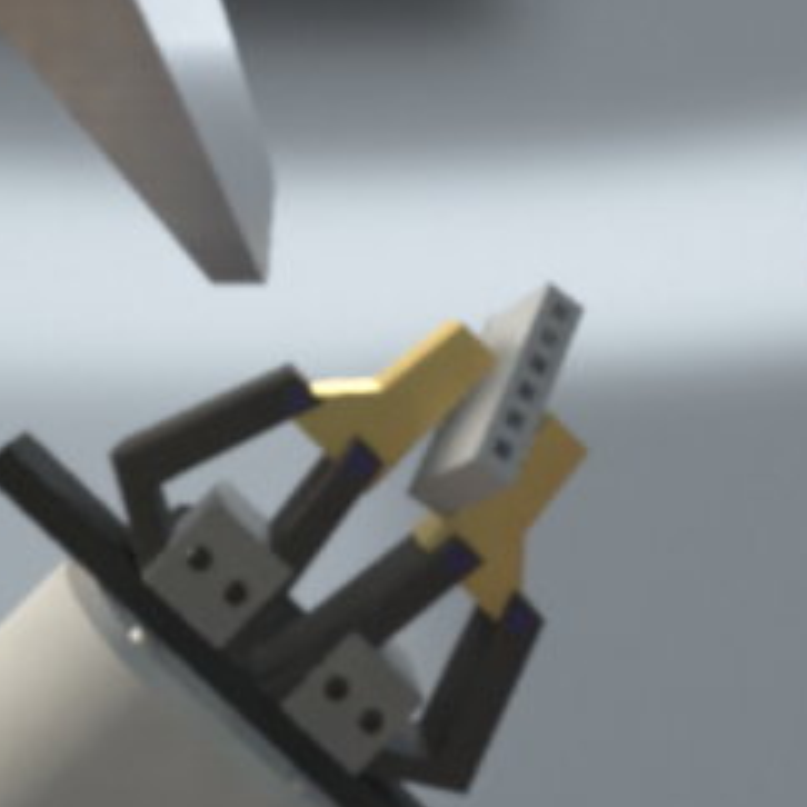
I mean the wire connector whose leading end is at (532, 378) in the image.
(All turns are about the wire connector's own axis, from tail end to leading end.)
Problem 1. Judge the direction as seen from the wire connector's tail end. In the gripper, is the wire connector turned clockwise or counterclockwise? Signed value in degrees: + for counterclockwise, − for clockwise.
-12

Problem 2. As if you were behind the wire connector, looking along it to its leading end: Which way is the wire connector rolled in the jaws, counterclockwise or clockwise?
clockwise
